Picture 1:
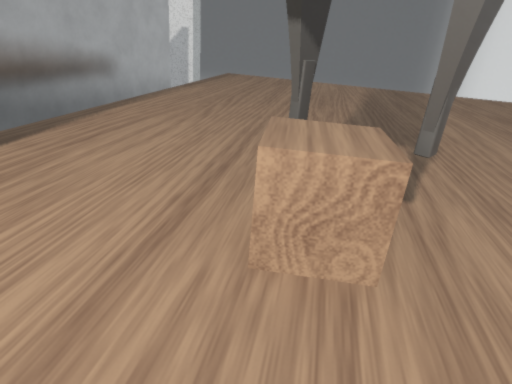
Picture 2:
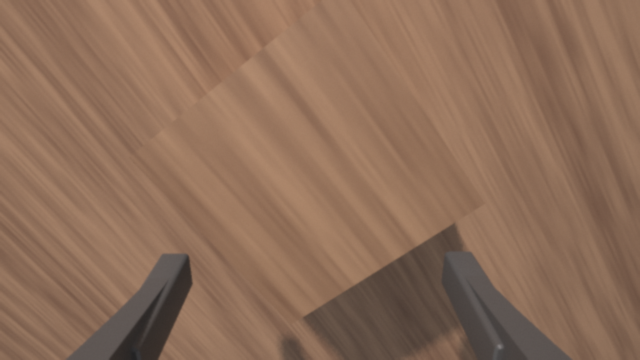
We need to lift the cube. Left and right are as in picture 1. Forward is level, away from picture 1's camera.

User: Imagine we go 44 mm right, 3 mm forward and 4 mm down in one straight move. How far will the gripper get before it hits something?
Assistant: All the way
